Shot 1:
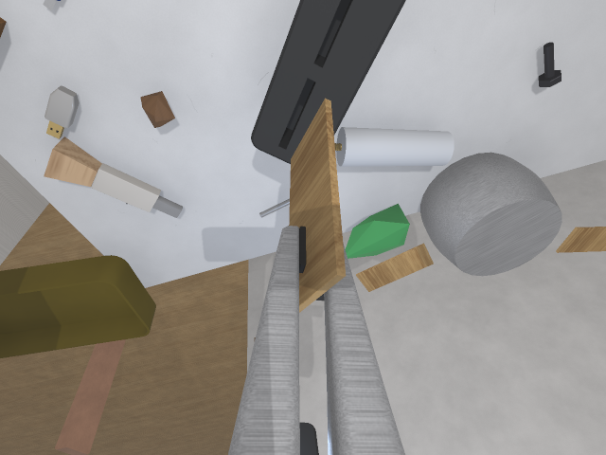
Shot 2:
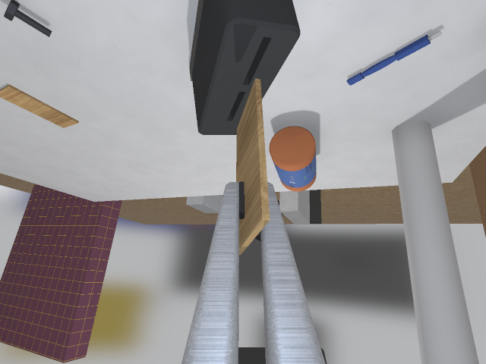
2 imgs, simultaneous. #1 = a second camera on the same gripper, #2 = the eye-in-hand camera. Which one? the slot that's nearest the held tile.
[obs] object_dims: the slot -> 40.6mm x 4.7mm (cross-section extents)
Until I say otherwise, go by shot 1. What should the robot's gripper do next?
Tilt the held tile's tail end 11° left and 18° toward the camera, pivoting on its leading end. Shift the held tile 8.8 mm left and 3.5 mm away from the camera. Then push it straight in.
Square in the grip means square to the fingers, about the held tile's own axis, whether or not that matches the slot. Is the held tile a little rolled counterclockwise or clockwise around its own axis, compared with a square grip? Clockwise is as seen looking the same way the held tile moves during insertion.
Clockwise
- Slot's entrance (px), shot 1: (295, 116)
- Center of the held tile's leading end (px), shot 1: (309, 132)
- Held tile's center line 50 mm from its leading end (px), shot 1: (310, 216)
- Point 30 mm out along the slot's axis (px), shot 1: (288, 135)
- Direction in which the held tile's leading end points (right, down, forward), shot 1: [0.00, -0.83, 0.56]
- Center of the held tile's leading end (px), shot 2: (247, 106)
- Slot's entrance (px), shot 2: (255, 64)
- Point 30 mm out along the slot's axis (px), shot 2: (263, 106)
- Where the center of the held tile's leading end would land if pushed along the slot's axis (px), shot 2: (240, 68)
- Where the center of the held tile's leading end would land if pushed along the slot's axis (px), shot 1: (313, 115)
